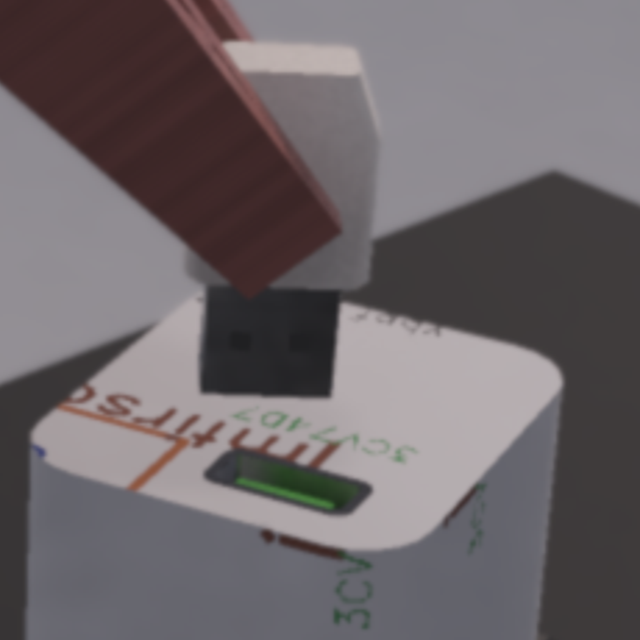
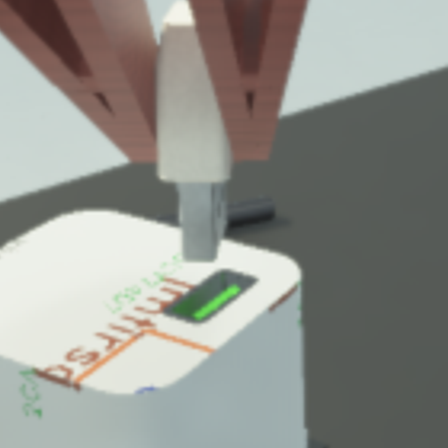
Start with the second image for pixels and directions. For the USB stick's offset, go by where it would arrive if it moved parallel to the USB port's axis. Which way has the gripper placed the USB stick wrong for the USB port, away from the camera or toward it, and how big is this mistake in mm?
Toward the camera, 2.6 mm.

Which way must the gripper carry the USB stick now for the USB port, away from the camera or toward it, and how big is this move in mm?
Away from the camera, 2.6 mm.

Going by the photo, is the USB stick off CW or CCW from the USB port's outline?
It's off 29° CCW.

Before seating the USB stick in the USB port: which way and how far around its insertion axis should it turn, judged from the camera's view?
clockwise 29°
